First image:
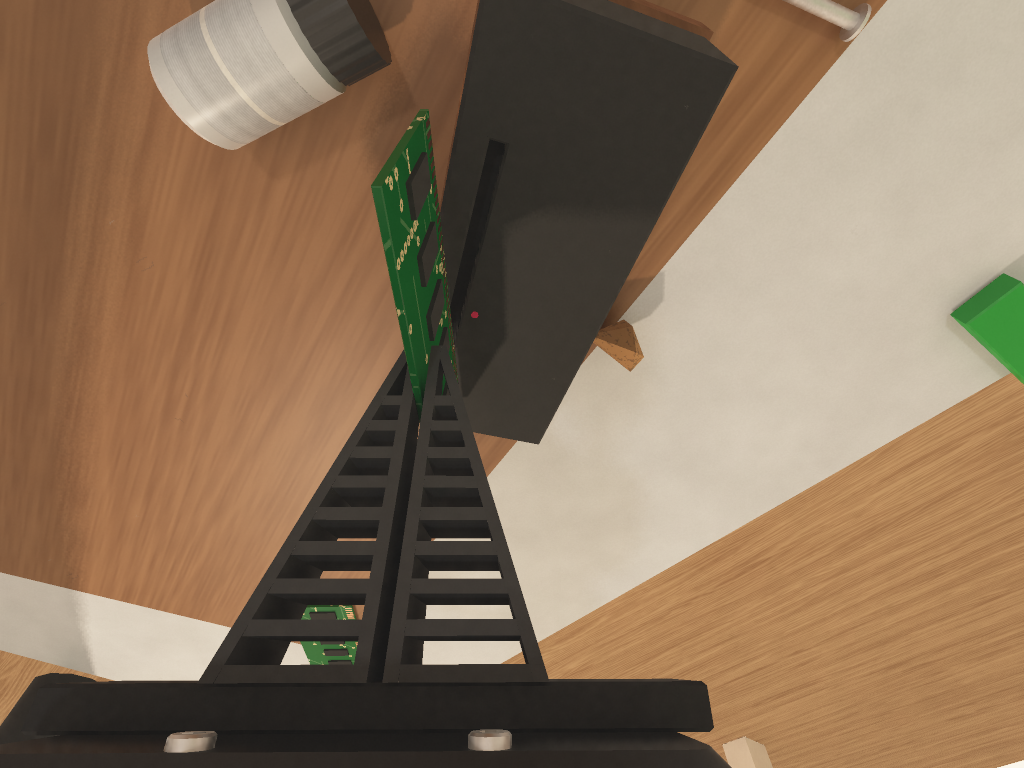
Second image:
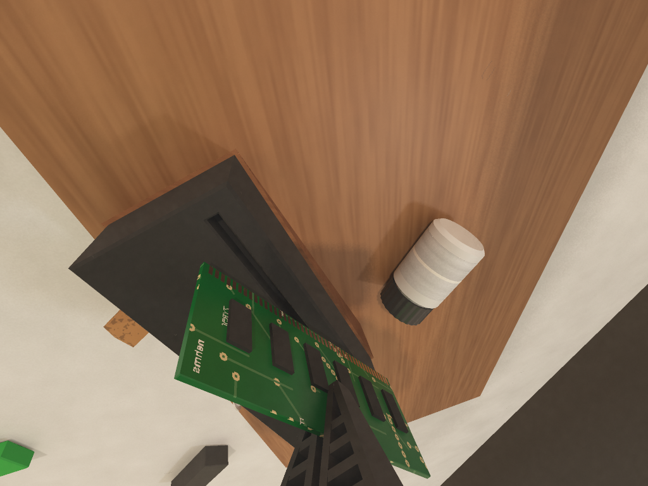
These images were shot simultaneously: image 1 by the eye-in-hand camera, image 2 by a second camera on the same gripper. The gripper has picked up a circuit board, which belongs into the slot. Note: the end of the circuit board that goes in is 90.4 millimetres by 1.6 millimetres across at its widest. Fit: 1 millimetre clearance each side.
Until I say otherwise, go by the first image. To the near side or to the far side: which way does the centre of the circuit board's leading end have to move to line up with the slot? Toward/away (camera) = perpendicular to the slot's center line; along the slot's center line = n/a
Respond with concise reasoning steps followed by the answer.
The first image: leading end at (446, 298), slot at (456, 310)
The second image: leading end at (313, 333), slot at (295, 320)
Let g be the gap along the axis, d the offset away from the first image's camera, and s the offset to the right in the first image
s ≈ -3.2 mm
In the first image it looks -2.5 mm out along the axis: 0.62 g + 0.78 d + 0.01 s = -2.5
In the second image it looks 5.4 mm out along the axis: 0.7 g - 0.64 d + 0.31 s = 5.4
Solving: g = 3.6 mm, d = -6.0 mm
Answer: Far side

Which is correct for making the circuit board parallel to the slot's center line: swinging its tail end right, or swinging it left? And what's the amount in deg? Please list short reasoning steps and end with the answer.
Leading end at (446, 298)
30 mm back along its center line: (424, 379)
If it were straight, that would be at (429, 380)
The difference has a component of 5.5 px left
At about 4.69 px/mm, that's 5.5 / 4.69 = 1.2 mm
Its tail end leans asin(1.2 / 30) = 2° that way, so its leading end points right
Answer: Right, 2°

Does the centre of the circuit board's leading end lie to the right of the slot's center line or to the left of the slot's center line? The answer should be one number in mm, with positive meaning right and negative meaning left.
-3.2

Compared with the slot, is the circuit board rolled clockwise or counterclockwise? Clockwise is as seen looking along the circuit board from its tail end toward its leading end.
Counterclockwise
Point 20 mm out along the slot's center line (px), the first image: (447, 360)
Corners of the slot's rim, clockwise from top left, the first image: (489, 141), (506, 146), (435, 414), (425, 412)
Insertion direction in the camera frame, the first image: [0.01, -0.71, 0.71]
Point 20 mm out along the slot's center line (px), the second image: (301, 369)
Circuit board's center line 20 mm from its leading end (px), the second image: (325, 384)
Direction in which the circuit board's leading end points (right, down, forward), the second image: [-0.23, -0.47, 0.85]
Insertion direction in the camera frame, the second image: [-0.19, -0.48, 0.85]
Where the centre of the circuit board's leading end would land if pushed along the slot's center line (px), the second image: (311, 325)
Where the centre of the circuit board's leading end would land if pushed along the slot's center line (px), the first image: (447, 290)

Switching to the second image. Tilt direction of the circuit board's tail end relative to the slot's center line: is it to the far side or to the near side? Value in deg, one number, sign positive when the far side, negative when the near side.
-1
